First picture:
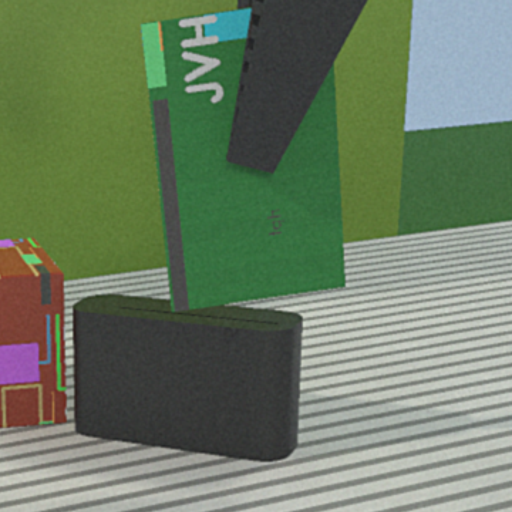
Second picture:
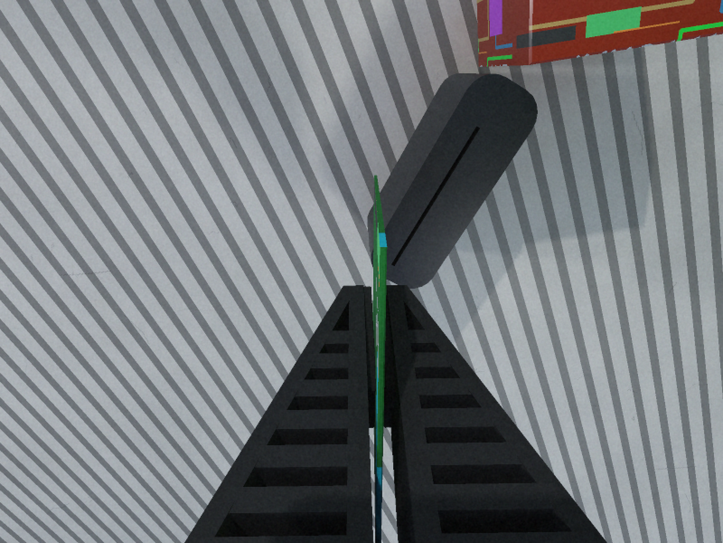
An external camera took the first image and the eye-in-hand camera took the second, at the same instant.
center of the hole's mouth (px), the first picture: (196, 315)
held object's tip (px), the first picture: (258, 299)
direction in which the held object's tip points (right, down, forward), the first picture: [0.13, 0.91, 0.40]
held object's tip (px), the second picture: (374, 257)
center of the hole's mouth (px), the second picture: (432, 200)
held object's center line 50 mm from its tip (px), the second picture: (376, 321)
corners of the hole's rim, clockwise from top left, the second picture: (475, 128), (478, 130), (395, 264), (392, 262)
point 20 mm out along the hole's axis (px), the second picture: (444, 219)
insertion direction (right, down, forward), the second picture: [-0.01, -0.42, 0.91]
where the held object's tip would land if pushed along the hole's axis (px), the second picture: (373, 246)
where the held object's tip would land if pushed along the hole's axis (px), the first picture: (257, 330)
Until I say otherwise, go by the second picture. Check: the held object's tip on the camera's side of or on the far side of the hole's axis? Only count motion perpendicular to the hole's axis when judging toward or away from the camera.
far side
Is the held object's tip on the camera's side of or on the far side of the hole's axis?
far side
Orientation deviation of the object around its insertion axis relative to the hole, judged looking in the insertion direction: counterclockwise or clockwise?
counterclockwise
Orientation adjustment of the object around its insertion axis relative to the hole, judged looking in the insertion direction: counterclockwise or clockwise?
clockwise
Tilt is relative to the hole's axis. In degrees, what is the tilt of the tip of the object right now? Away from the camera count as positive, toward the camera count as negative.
+7°
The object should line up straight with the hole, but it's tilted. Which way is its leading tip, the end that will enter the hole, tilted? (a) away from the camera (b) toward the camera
a
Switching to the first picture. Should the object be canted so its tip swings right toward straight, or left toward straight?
Left
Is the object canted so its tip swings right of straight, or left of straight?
Right
